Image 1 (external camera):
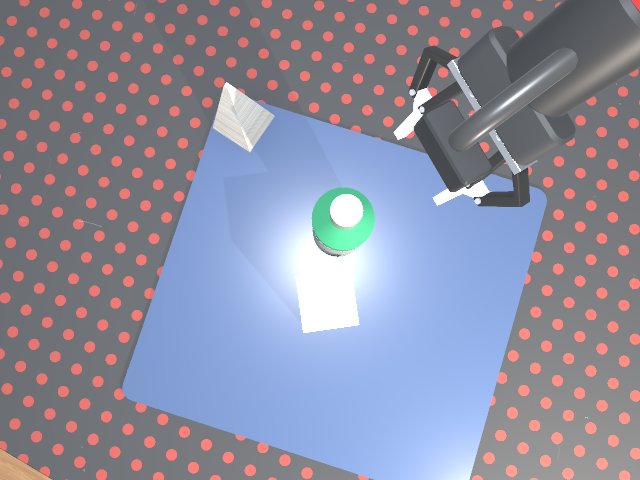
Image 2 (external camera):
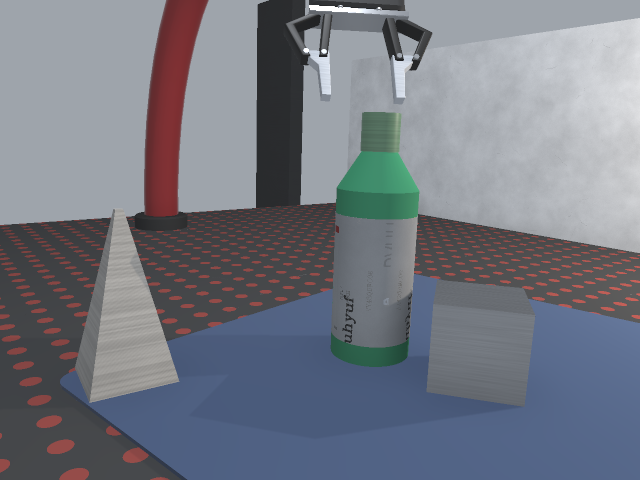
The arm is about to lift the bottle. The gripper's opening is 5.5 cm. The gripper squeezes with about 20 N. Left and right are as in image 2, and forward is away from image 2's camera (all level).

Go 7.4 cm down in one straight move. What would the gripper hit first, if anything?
Nothing
